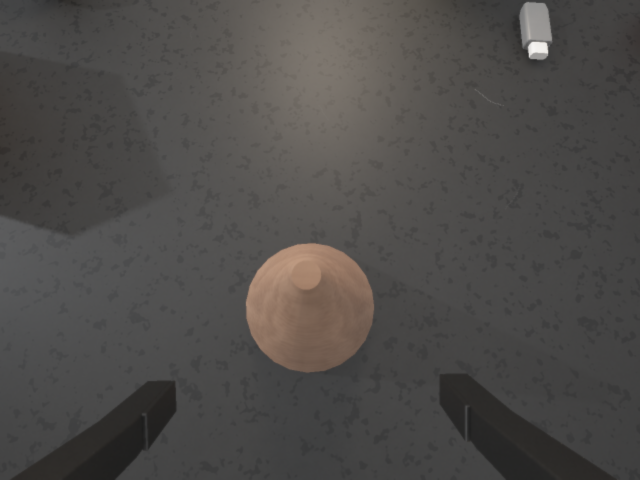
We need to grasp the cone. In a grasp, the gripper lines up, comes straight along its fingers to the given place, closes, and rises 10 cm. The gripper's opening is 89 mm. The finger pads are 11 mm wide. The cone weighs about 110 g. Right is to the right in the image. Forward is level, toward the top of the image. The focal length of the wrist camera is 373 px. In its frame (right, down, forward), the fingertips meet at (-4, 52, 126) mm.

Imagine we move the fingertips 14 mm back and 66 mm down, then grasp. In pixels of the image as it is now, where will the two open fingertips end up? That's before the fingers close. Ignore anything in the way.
(220, 413) and (400, 408)

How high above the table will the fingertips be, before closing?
35 mm

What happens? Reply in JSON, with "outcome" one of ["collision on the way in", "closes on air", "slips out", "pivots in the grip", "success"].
{"outcome": "closes on air"}

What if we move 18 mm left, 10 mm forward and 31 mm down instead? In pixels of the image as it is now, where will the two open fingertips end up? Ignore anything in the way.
(161, 363) and (372, 358)

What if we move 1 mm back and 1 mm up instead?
(175, 398) and (440, 392)

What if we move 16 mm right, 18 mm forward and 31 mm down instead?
(244, 343) and (450, 339)

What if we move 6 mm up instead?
(169, 397) and (445, 390)

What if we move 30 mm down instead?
(202, 388) and (417, 383)

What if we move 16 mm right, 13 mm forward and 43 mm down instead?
(247, 355) and (441, 350)

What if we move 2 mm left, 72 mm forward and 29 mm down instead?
(211, 223) and (400, 220)
